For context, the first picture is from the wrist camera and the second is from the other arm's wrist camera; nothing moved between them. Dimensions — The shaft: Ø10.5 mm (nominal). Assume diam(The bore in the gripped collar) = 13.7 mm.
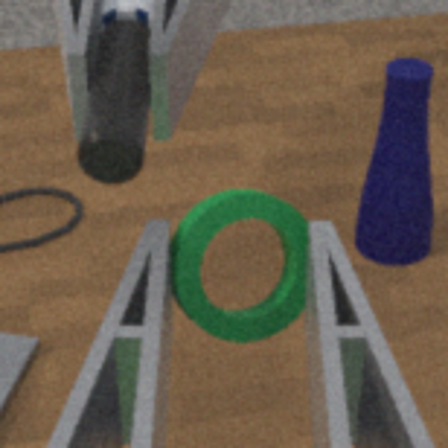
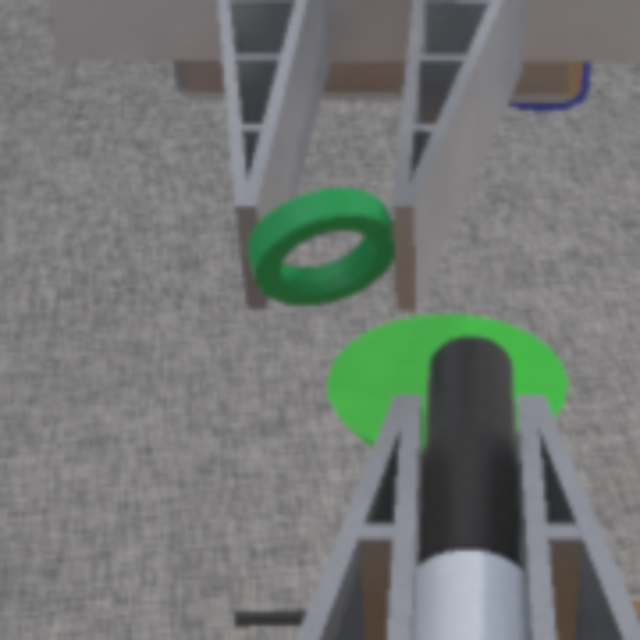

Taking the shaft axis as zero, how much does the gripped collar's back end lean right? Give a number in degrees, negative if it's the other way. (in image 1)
17
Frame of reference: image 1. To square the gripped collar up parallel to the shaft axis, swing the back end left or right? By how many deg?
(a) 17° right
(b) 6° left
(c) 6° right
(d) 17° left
d
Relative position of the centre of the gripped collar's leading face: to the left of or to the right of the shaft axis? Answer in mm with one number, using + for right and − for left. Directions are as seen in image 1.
19.7
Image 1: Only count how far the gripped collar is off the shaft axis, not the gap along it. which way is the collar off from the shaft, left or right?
right
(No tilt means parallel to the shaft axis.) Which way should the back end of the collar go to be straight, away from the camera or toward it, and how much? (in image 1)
Away from the camera, 27 degrees.
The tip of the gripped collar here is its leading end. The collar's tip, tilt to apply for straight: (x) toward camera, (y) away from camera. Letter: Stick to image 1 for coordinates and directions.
x
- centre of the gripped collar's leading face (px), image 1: (237, 262)
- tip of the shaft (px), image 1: (109, 161)
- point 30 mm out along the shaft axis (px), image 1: (90, 283)
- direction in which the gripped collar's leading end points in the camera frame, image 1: [-0.34, -0.21, 0.92]
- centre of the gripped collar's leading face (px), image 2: (328, 263)
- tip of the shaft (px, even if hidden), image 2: (470, 365)
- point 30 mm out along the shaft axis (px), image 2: (472, 244)
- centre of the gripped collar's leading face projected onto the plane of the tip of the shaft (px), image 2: (310, 366)
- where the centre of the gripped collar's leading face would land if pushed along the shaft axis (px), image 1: (237, 163)
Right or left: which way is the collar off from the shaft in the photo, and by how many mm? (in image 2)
Left, 19.7 mm
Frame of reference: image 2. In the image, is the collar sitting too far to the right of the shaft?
No
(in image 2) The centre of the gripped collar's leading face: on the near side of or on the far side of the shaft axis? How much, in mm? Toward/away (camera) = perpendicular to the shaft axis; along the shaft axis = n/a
far side, 2.4 mm
